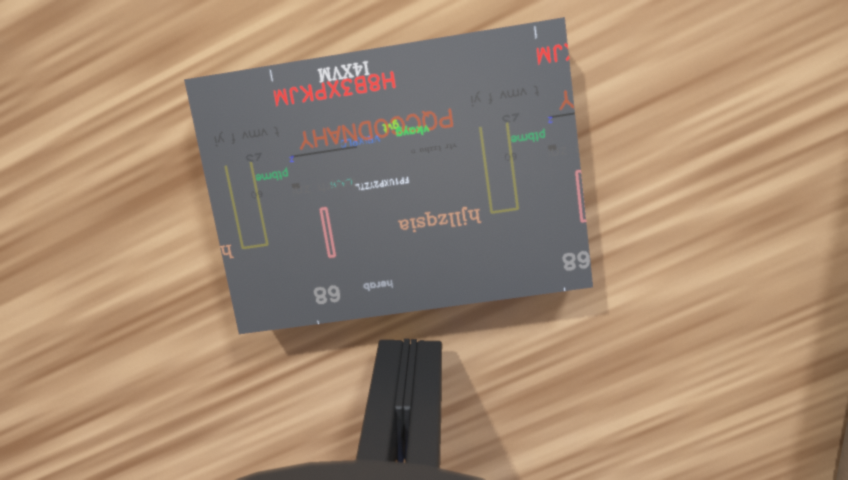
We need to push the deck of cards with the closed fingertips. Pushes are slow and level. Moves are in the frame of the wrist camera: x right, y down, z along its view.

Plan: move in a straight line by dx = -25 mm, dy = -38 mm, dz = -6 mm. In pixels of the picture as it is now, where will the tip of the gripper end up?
(315, 221)

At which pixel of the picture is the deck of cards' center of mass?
(395, 181)

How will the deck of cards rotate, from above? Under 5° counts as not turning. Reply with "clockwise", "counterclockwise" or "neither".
clockwise

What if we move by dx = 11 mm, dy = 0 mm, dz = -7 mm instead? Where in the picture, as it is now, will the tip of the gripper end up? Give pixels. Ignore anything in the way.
(453, 370)
